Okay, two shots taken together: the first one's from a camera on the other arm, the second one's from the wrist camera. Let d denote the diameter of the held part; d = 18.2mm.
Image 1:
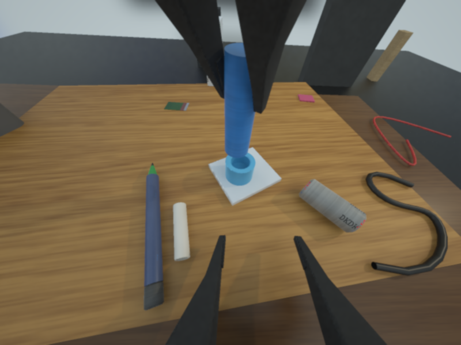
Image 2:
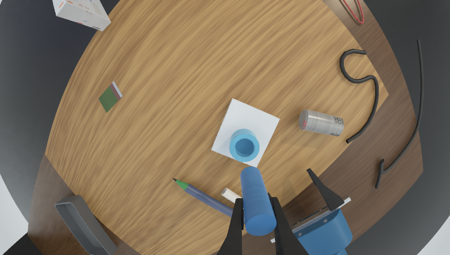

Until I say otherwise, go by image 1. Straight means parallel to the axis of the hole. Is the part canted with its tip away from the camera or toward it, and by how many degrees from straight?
Tip away from the camera, 2°
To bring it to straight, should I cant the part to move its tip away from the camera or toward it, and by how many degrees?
Tip toward the camera, 2°
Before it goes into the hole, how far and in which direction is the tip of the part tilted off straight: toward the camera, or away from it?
2° away from the camera
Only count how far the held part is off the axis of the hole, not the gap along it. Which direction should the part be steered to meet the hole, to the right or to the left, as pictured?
It should be steered to the right.
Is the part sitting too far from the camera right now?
No
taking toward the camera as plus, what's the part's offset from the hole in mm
+14.9 mm
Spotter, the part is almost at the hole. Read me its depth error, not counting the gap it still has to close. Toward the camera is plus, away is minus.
+14.9 mm
